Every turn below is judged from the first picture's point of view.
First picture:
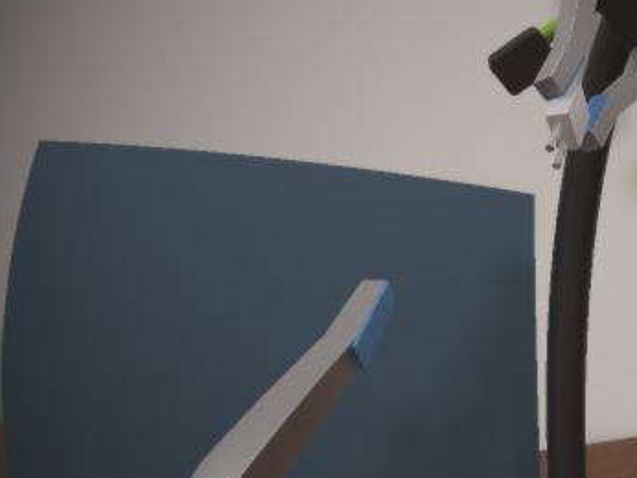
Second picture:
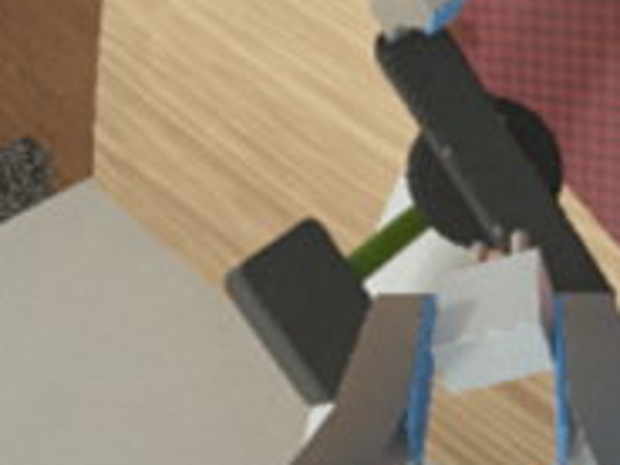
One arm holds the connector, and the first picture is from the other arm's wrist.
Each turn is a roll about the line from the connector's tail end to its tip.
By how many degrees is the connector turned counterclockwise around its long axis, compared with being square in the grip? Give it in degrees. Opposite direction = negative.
-18
